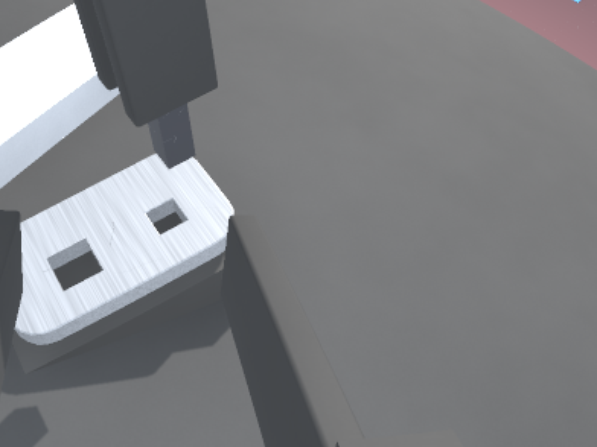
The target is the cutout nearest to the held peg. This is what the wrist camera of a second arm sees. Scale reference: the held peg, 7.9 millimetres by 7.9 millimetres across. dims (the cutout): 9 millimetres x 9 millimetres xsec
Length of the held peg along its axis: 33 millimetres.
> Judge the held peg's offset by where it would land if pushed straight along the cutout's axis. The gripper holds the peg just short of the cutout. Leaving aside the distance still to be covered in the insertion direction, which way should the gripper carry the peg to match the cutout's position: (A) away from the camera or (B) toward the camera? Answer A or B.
B
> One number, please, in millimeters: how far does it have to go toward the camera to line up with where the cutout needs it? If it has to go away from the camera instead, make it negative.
+1.7 mm
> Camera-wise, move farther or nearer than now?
Nearer
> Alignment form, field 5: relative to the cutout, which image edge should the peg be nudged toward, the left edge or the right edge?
Left edge
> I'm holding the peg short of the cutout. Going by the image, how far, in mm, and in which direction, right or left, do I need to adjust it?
6.1 mm, left
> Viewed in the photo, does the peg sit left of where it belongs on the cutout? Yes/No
No
